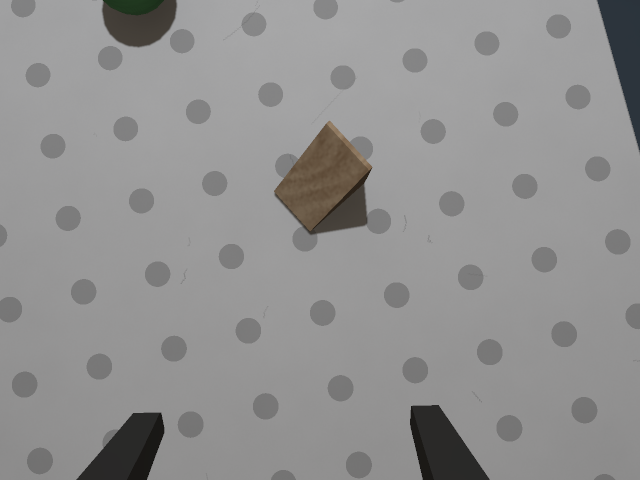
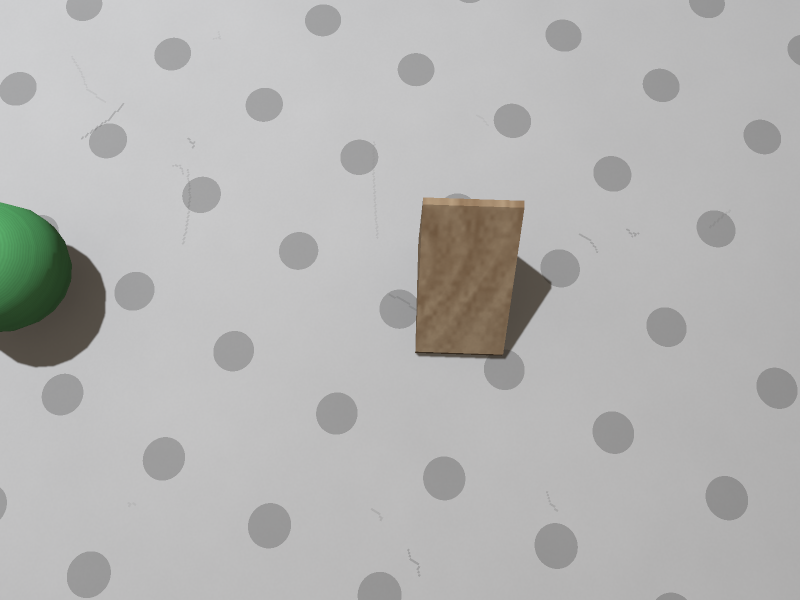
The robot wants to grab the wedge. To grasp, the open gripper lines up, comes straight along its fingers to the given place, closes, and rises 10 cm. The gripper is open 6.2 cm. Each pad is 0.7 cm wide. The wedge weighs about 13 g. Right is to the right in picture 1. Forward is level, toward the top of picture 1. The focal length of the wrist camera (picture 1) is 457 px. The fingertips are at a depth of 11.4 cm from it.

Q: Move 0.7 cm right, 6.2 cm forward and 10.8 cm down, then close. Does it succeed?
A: No
